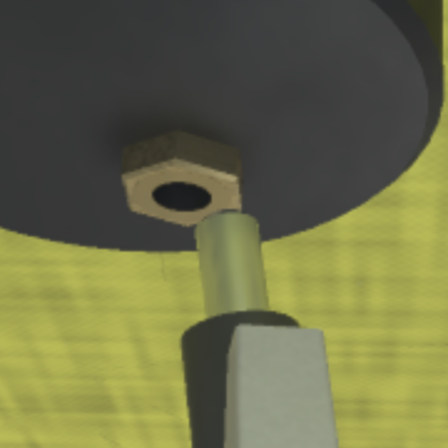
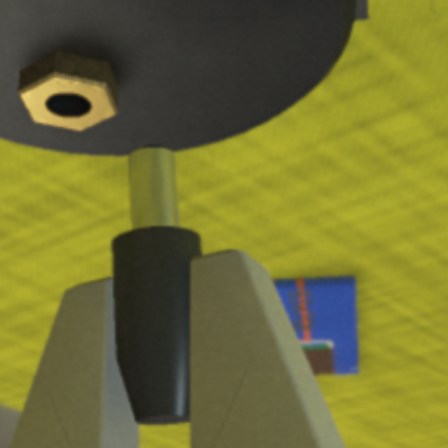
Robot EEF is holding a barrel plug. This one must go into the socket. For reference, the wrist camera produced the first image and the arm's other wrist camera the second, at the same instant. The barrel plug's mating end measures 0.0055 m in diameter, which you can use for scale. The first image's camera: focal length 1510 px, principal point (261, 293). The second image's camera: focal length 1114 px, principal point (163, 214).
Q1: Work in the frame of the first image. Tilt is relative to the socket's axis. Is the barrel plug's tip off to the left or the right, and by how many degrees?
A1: The left, 10°
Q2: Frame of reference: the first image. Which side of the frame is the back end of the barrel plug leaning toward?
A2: Right
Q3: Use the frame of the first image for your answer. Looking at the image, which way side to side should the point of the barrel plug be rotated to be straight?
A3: Right
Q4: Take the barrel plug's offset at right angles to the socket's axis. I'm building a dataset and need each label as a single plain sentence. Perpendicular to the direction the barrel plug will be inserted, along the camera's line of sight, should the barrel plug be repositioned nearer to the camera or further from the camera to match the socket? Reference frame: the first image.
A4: It should be repositioned further from the camera.
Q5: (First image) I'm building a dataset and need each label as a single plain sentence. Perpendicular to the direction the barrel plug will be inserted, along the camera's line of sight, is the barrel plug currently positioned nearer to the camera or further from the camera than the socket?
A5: It is positioned nearer to the camera.
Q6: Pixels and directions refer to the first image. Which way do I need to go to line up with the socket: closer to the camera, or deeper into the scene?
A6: Deeper into the scene.
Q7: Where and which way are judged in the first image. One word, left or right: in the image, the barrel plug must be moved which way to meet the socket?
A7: left
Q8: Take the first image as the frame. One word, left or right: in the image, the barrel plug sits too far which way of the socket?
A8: right
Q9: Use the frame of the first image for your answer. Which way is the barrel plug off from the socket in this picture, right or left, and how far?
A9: Right, 4 mm
